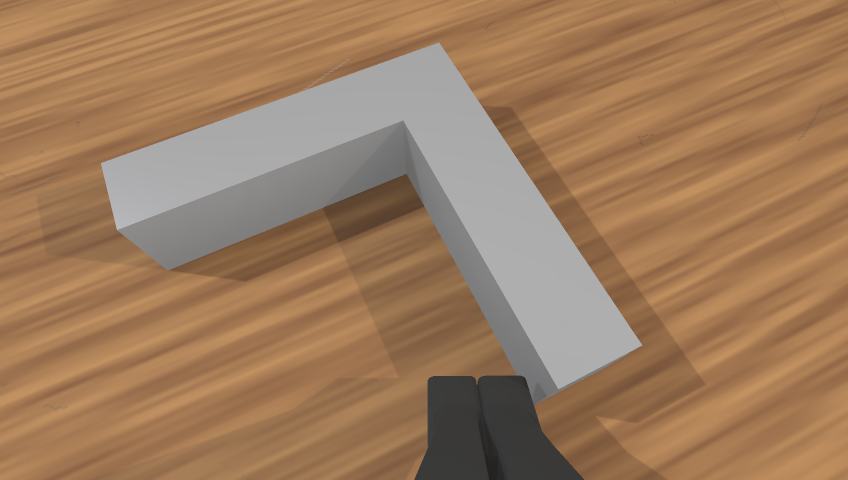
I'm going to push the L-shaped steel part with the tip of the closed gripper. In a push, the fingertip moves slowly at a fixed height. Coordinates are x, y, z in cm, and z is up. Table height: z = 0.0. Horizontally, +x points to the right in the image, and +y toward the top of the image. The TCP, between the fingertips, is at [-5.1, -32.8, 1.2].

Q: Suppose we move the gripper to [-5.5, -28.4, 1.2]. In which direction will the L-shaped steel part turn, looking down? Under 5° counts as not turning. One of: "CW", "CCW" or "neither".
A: CCW
